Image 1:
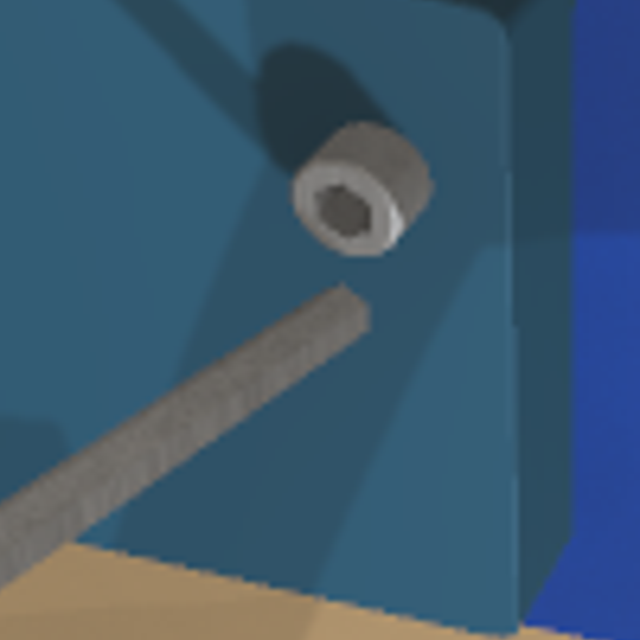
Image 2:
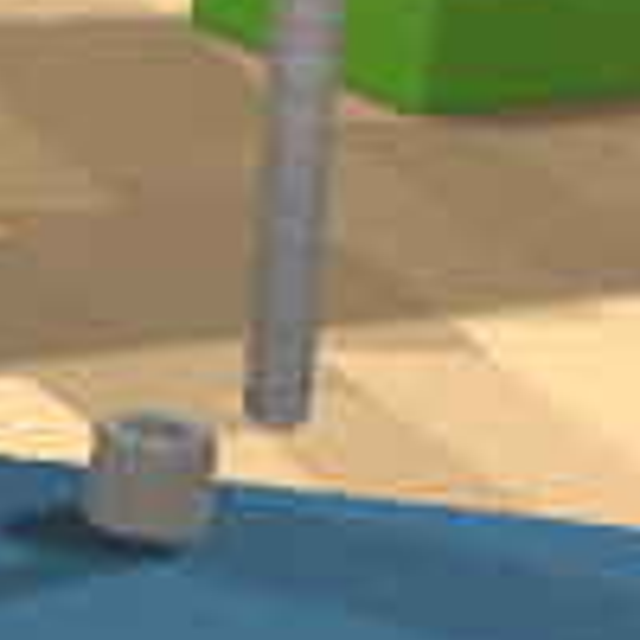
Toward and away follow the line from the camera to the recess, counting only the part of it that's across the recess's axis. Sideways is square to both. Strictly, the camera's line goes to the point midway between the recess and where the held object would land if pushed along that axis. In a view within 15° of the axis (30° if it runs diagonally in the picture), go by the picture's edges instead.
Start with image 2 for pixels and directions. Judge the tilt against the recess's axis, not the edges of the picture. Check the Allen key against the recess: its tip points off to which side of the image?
Right
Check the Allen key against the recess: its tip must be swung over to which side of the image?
Left
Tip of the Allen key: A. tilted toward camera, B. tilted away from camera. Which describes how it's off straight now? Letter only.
B
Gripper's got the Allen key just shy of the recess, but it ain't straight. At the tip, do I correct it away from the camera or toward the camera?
Toward
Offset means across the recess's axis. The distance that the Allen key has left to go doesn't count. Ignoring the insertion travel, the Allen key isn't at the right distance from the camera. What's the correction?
Bring it closer to the camera.
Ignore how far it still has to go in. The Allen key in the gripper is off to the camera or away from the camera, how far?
Away from the camera, 1.0 mm.
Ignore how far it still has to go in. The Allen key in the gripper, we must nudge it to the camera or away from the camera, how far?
To the camera, 1.0 mm.
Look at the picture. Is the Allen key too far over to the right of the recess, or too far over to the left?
right
